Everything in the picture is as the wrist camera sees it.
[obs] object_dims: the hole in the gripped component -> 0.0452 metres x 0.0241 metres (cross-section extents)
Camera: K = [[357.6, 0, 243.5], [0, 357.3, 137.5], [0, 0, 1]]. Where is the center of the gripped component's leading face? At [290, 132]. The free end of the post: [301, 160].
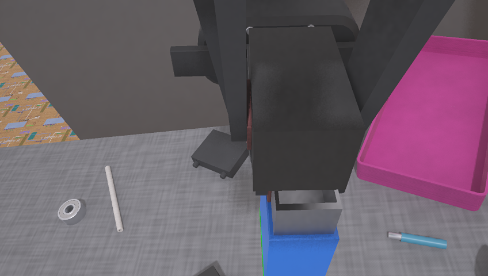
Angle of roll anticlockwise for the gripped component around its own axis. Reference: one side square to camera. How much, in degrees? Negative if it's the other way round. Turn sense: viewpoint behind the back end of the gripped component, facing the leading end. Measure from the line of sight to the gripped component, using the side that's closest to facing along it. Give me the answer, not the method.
11
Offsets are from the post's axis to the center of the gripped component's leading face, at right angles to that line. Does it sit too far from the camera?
No.
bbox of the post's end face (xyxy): [267, 120, 342, 210]
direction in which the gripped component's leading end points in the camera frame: [0.01, 0.68, 0.74]
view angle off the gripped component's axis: 44 degrees
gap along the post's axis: 19.1 mm
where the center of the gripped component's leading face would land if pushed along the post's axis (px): [286, 165]
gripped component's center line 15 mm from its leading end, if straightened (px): [294, 99]
